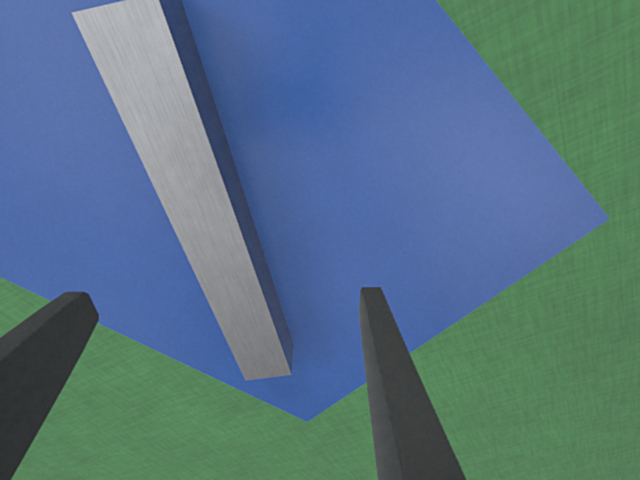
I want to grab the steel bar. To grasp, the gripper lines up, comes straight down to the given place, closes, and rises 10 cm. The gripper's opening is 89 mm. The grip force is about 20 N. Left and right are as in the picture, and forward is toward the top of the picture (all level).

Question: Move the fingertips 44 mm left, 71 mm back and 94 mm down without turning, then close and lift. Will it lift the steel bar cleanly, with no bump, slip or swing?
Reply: No

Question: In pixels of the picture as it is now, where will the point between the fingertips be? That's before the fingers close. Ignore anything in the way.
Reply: (206, 285)

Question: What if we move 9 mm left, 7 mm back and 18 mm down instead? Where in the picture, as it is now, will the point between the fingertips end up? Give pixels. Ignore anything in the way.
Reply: (216, 284)

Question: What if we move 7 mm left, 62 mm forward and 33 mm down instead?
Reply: (201, 87)

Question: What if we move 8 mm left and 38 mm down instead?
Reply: (226, 241)

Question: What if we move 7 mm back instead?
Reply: (229, 316)
